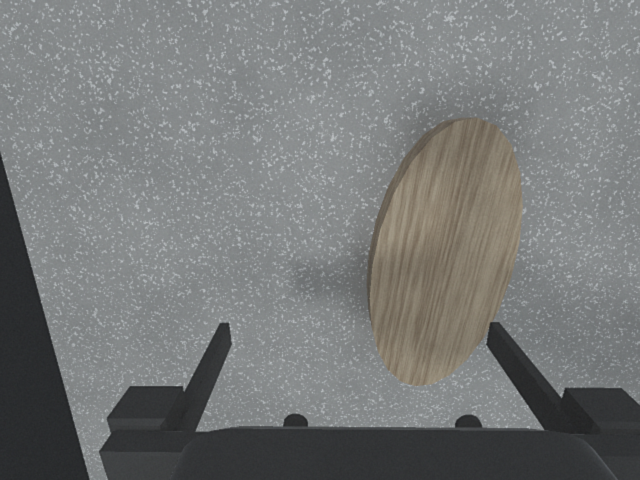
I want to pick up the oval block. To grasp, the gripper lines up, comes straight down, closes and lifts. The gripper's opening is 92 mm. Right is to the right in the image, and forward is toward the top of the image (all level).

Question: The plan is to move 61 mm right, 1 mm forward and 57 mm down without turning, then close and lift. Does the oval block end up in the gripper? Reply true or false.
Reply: false
